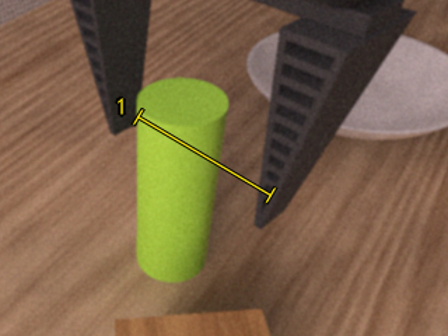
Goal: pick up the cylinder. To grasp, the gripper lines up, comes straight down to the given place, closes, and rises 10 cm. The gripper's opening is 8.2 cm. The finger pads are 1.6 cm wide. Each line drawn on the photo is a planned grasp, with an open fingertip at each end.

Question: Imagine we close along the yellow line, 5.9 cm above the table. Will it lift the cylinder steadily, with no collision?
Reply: Yes.
